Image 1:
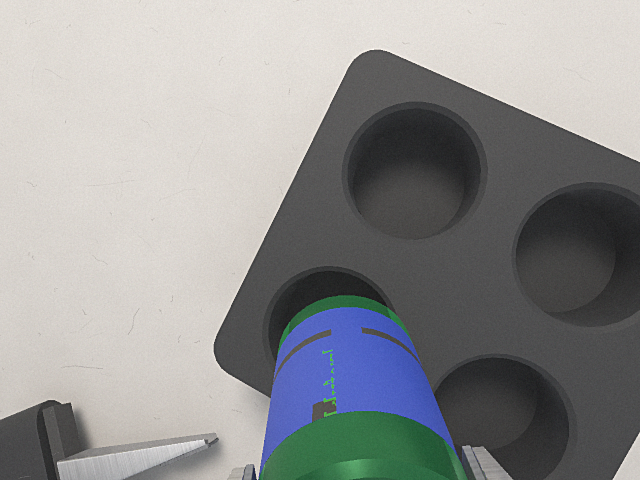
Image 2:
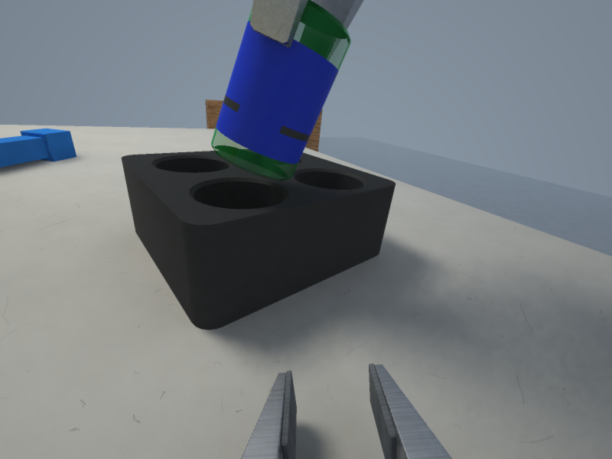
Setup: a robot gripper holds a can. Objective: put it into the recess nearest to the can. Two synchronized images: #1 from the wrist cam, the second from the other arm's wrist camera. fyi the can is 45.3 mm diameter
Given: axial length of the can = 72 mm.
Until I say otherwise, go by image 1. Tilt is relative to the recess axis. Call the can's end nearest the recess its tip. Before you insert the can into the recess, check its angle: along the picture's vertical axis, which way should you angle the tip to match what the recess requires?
Down

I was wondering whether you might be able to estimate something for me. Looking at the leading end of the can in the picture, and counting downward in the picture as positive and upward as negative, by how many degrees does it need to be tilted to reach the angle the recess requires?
+17°

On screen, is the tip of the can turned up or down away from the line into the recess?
up

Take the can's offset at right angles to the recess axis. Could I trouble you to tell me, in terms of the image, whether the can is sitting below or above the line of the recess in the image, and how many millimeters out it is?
Below, 2.6 mm

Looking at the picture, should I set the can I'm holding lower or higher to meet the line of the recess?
higher

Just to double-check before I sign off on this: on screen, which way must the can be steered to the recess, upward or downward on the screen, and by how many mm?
Upward, 2.6 mm

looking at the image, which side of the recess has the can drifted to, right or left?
right

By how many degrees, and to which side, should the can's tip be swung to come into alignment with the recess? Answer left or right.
8 degrees, right

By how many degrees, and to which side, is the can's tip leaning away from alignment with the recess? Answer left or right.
8 degrees, left
